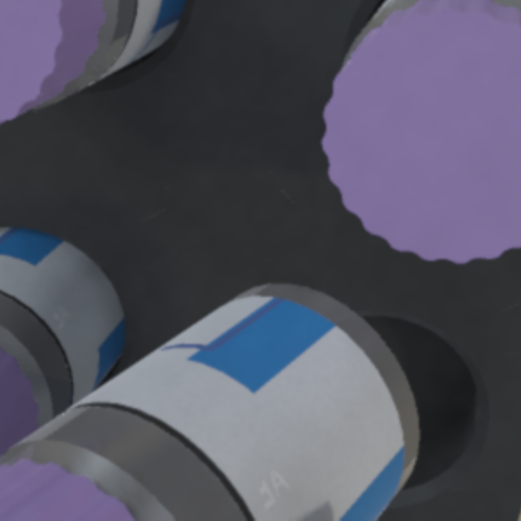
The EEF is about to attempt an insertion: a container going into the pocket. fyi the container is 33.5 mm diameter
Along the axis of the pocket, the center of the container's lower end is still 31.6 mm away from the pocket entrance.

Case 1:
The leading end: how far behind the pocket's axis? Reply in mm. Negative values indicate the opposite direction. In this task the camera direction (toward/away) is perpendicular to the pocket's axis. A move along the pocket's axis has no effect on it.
-22
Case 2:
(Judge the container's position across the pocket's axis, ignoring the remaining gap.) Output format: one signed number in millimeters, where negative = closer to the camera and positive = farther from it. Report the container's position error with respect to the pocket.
-22
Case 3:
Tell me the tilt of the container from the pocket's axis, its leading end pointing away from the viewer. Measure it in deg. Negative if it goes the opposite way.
-8
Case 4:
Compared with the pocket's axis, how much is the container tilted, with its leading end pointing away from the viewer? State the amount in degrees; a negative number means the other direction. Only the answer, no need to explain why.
-8
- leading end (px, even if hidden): [318, 391]
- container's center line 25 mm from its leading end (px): [188, 509]
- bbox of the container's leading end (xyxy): [231, 291, 412, 486]
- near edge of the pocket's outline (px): [402, 325]
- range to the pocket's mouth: 17.2 cm
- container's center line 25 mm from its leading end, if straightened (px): [273, 518]
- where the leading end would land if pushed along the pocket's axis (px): [354, 286]
